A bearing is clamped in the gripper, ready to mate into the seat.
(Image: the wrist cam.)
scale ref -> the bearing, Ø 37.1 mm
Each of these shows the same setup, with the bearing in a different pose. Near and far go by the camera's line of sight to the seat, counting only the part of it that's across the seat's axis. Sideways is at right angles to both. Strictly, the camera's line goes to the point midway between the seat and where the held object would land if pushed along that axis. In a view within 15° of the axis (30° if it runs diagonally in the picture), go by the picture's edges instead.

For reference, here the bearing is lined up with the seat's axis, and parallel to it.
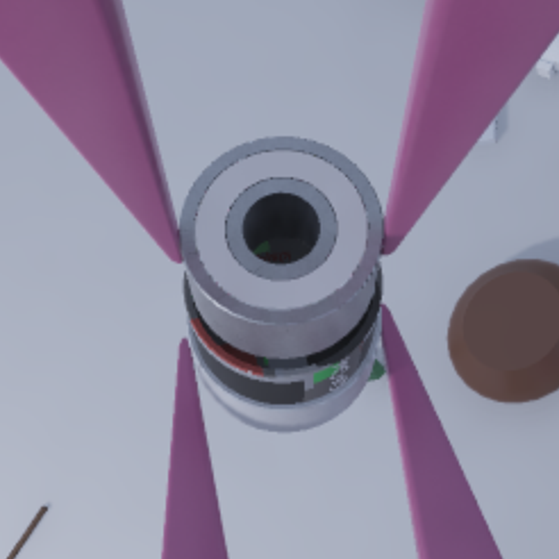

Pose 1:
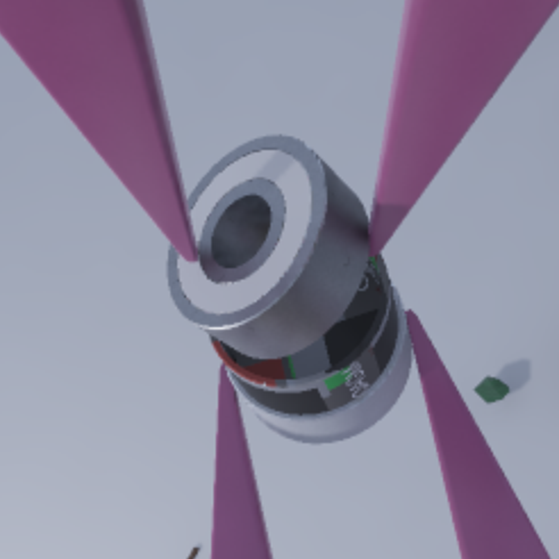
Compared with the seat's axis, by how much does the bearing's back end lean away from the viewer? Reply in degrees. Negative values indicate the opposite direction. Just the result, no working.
8

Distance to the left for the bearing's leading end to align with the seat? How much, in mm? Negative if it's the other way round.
1.4

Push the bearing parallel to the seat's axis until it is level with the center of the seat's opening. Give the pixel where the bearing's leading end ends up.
(306, 307)

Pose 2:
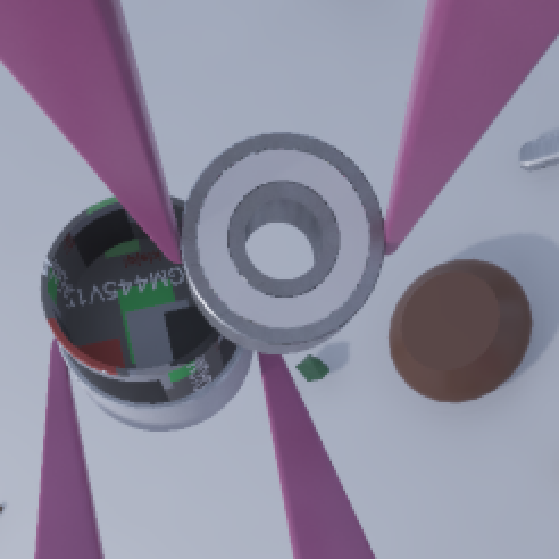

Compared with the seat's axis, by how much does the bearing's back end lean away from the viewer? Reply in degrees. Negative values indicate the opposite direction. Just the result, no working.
-17

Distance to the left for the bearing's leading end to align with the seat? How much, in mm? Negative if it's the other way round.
28.4

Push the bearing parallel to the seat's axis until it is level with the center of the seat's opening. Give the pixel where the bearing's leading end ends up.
(278, 273)

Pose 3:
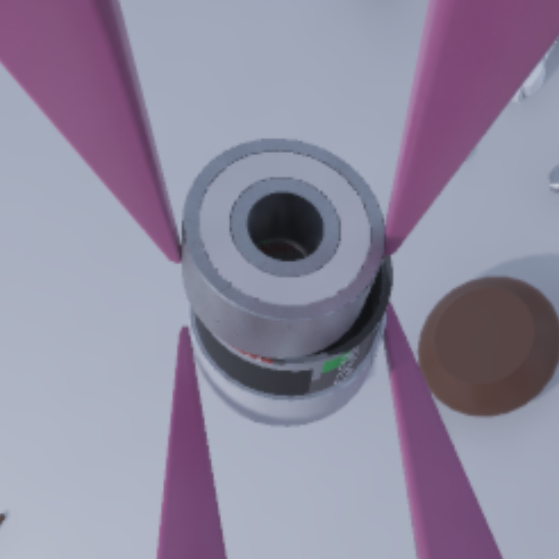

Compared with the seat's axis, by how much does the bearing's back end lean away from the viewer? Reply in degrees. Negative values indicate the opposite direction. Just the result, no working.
2

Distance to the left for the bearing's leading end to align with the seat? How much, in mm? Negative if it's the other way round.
-3.2

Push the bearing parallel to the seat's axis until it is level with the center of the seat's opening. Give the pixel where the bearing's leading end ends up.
(275, 276)

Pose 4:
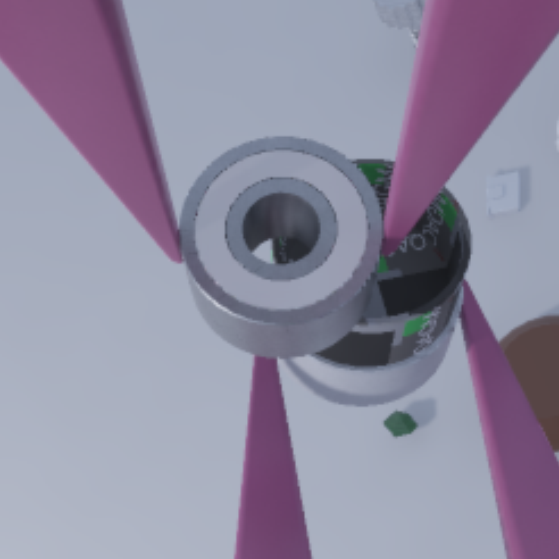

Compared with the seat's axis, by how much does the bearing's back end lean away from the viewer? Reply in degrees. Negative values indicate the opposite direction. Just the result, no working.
-8

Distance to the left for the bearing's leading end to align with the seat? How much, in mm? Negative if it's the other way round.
-17.5

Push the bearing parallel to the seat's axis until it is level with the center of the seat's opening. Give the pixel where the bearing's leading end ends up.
(282, 278)

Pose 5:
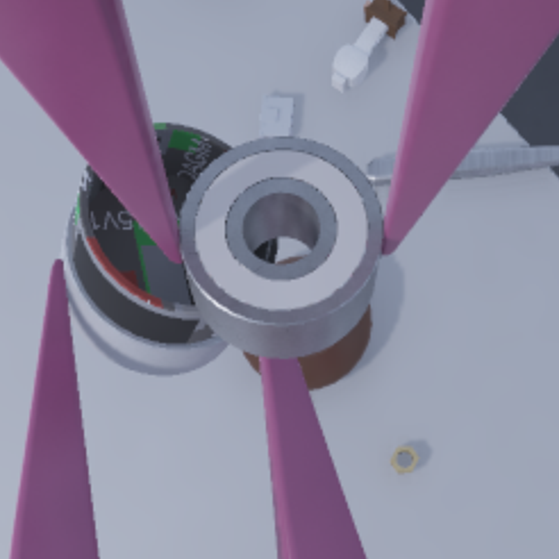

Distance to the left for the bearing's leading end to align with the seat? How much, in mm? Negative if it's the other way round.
21.9

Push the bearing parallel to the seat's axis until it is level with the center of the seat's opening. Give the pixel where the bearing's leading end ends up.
(271, 285)

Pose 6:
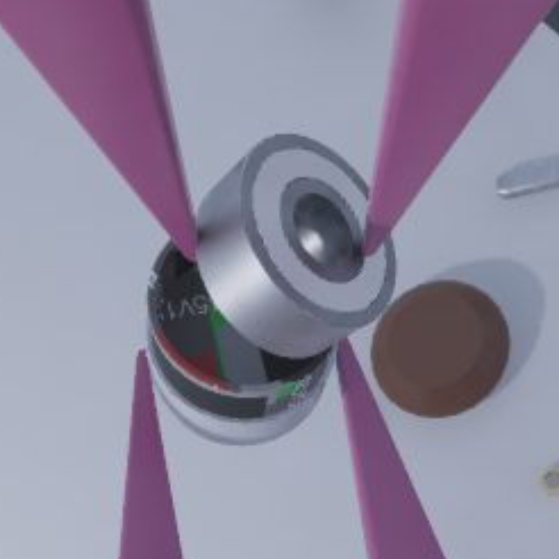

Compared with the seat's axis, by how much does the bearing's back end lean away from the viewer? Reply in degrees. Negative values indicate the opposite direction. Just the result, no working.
8

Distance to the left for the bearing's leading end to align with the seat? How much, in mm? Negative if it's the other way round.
4.7

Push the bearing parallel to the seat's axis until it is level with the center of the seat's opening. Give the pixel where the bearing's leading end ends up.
(270, 291)

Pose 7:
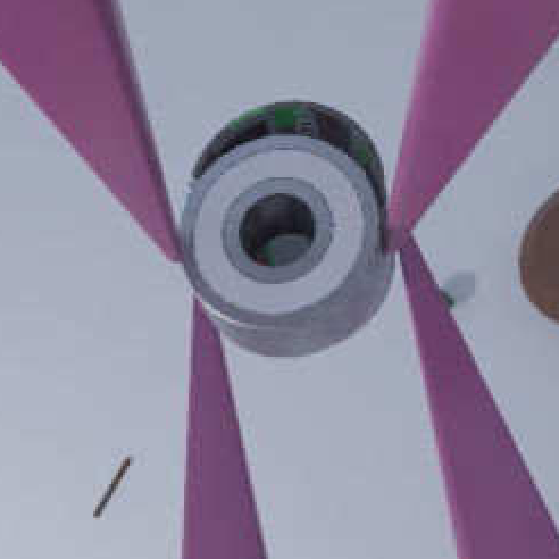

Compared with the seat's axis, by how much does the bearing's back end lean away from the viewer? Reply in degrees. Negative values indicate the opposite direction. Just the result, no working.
0

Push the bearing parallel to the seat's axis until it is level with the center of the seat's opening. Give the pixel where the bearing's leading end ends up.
(290, 272)
